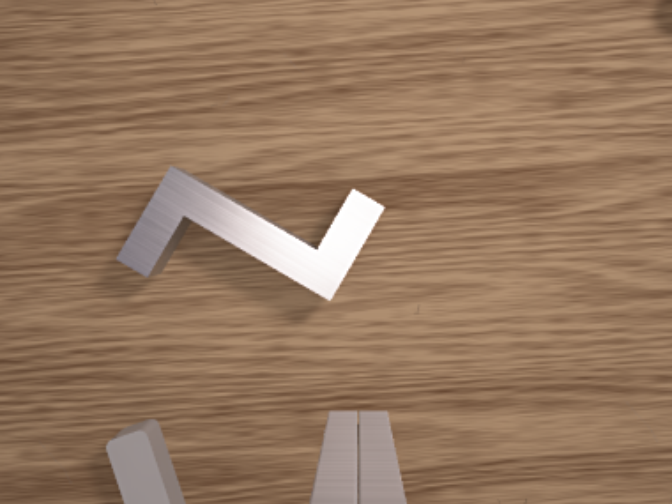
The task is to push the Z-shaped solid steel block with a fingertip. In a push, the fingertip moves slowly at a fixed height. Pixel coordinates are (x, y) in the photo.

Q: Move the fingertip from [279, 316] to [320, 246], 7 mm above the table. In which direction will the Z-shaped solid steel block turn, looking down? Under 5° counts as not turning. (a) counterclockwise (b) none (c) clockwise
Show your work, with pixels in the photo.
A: In the photo, it goes mostly up.
The center of mass is at [254, 232].
The push's line passes right of the center of mass.
Pushing up, right of the center of mass, turns it counterclockwise.
Answer: a
